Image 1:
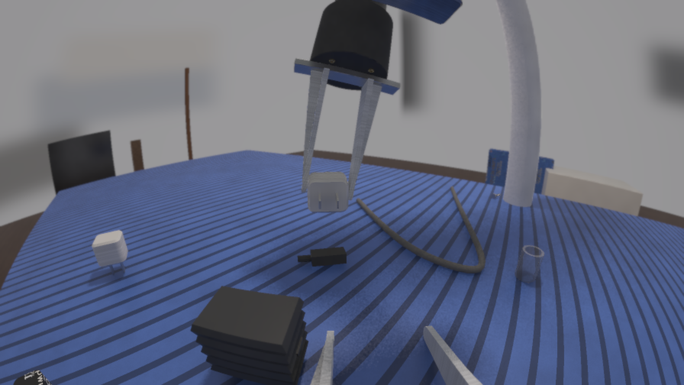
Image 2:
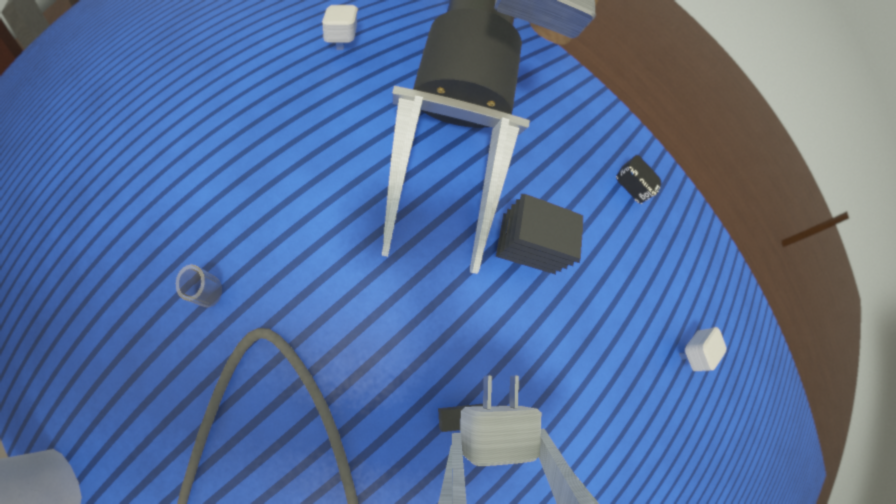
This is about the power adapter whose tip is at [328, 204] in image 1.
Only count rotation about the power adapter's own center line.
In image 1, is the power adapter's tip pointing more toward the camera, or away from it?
Toward

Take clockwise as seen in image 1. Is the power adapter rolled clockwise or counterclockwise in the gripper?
Counterclockwise

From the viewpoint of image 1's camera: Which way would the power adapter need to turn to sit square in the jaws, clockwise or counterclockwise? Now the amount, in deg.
12 degrees clockwise
